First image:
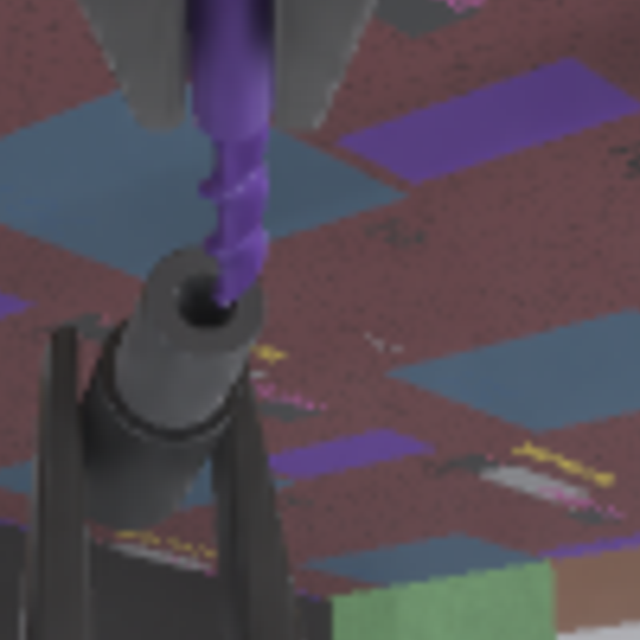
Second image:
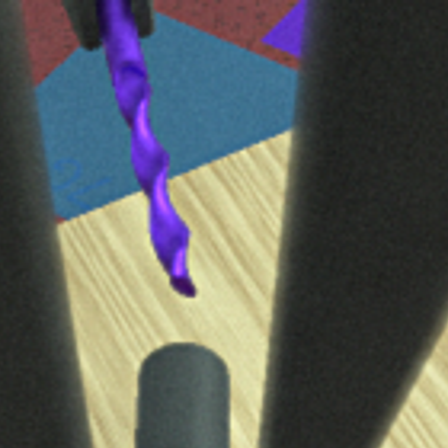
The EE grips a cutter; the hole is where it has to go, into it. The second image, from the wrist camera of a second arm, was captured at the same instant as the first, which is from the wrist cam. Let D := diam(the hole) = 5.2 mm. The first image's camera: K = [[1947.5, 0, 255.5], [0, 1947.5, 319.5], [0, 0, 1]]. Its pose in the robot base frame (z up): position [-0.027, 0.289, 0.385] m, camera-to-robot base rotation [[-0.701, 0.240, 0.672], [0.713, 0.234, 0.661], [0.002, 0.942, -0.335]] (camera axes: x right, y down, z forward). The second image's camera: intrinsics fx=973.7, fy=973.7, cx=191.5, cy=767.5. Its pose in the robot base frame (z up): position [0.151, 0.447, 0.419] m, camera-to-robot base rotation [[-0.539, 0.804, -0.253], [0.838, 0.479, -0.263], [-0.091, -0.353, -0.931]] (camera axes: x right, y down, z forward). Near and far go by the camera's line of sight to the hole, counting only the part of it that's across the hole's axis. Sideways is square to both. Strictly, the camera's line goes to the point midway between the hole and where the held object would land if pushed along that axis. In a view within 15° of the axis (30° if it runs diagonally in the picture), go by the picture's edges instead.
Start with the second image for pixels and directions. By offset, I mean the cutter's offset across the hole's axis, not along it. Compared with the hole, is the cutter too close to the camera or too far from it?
Too close

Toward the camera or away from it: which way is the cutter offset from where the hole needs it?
Toward

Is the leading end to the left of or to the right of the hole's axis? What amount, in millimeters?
left, 0.3 mm

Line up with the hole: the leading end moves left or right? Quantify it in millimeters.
right, 0.3 mm

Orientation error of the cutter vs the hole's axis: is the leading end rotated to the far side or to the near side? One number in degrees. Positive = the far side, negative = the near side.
+5

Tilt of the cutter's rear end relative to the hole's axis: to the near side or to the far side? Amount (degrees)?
near side, 5 deg

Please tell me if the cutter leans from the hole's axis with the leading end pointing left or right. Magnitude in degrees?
right, 13 deg

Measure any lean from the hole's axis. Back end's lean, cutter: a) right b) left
b

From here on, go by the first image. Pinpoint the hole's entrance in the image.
(205, 301)

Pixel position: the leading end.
(233, 278)

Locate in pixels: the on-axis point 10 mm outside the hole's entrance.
(229, 252)

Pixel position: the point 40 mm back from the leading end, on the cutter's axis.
(230, 72)

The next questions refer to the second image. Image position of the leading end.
(183, 286)

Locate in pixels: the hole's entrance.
(183, 376)

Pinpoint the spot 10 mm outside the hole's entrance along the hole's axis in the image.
(185, 315)

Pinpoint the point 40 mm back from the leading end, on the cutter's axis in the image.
(123, 51)

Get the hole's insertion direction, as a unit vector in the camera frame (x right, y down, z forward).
[-0.01, 0.91, -0.41]

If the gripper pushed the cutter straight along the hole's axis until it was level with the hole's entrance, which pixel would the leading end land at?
(181, 357)

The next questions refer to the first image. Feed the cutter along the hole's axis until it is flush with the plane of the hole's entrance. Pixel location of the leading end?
(206, 333)
